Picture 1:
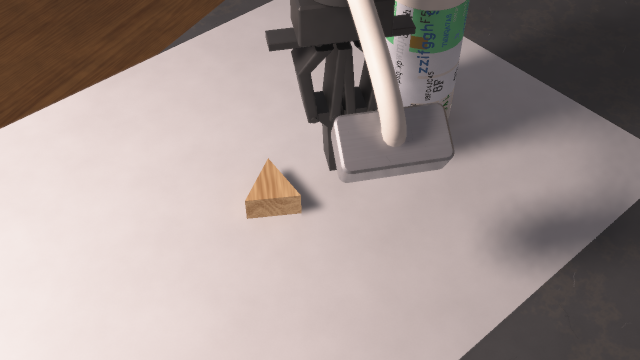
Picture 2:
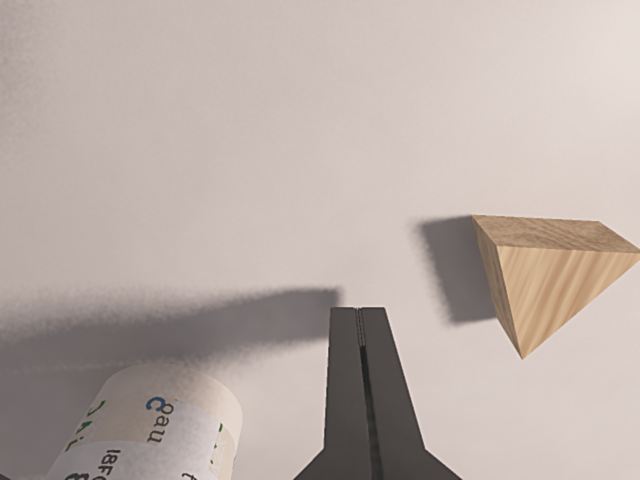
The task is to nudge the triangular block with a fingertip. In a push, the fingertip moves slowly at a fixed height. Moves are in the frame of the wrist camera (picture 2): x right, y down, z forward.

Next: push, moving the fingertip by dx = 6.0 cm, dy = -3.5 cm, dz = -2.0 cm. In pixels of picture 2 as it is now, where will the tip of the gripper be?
(581, 229)

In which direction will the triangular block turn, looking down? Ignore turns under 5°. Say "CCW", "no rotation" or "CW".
CW

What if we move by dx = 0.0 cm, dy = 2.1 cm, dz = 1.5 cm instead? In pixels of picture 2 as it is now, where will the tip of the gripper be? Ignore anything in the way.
(352, 382)

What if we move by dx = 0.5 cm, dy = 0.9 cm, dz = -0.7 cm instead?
(374, 369)

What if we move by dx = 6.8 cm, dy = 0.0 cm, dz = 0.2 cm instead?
(557, 333)

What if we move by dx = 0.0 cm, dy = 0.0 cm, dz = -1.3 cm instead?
(360, 346)
